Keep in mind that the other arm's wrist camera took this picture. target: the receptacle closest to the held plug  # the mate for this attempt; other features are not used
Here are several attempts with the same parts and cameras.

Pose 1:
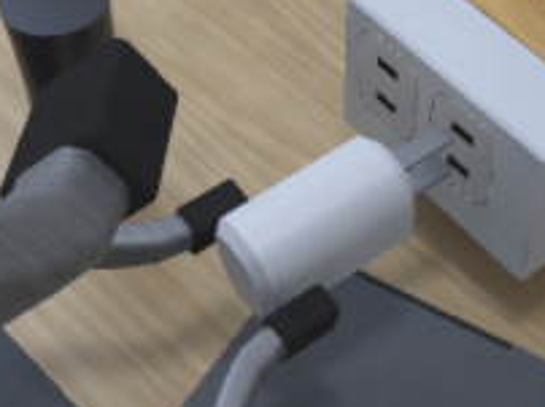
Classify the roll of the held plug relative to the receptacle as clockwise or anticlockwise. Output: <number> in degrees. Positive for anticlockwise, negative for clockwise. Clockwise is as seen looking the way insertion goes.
0
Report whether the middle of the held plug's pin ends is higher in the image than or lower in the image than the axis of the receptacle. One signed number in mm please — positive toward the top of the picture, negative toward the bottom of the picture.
2
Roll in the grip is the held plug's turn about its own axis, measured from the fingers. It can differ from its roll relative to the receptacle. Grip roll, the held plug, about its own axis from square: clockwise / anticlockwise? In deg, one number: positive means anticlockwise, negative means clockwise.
12
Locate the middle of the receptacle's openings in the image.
[460, 150]
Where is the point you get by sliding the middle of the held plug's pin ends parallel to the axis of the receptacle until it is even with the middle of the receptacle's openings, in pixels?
[455, 142]
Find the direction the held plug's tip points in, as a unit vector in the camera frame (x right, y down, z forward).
[0.81, -0.52, 0.29]

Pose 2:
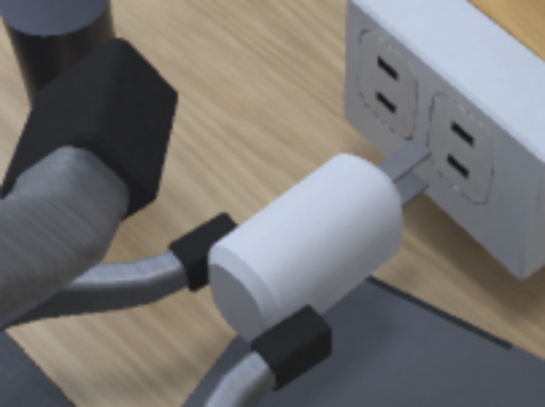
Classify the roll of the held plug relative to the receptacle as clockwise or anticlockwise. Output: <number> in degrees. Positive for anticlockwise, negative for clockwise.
1
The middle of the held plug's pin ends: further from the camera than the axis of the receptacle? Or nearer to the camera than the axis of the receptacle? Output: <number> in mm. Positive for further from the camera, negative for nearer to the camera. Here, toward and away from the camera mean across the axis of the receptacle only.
1
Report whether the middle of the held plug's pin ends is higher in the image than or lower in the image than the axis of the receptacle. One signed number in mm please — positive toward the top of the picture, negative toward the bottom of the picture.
3
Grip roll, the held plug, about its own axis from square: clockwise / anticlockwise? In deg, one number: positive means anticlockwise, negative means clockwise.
0
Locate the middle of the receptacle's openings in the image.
[460, 150]
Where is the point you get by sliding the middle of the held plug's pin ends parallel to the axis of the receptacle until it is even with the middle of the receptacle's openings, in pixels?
[452, 143]
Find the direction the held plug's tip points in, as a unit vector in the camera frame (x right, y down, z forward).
[0.70, -0.56, 0.45]
